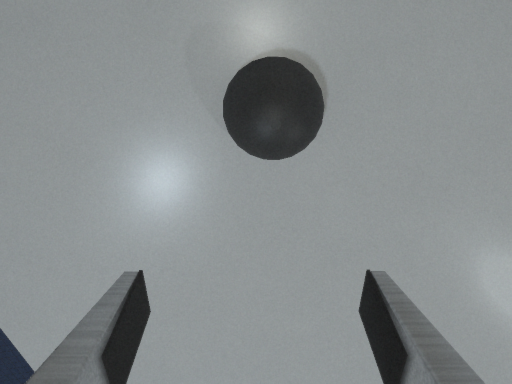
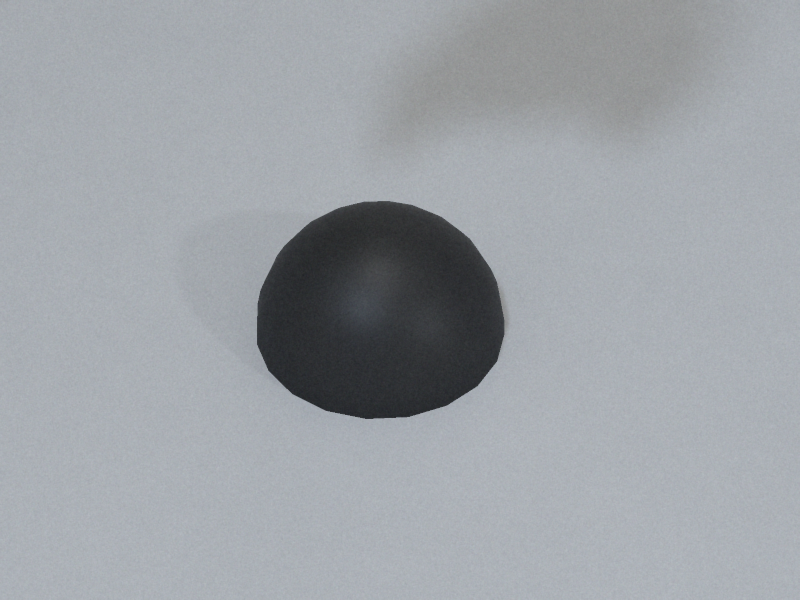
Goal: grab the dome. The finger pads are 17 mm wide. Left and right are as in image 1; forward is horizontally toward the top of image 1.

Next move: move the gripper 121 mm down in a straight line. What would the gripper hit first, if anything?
Nothing
